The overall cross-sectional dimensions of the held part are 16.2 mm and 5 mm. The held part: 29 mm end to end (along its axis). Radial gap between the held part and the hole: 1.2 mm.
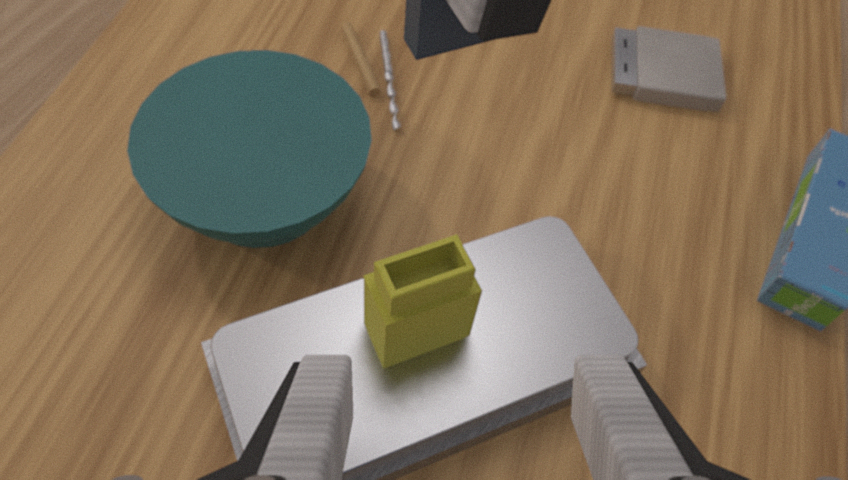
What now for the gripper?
It's lined up and straight, so guide it straight in.
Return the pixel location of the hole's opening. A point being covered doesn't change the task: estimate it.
(425, 265)
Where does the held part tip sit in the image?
(455, 40)
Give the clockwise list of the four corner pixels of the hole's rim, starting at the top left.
(383, 264), (453, 241), (466, 265), (395, 290)
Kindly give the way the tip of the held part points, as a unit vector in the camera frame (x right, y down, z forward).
[-0.07, 0.54, 0.84]
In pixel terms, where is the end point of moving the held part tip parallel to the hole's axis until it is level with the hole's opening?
(425, 265)
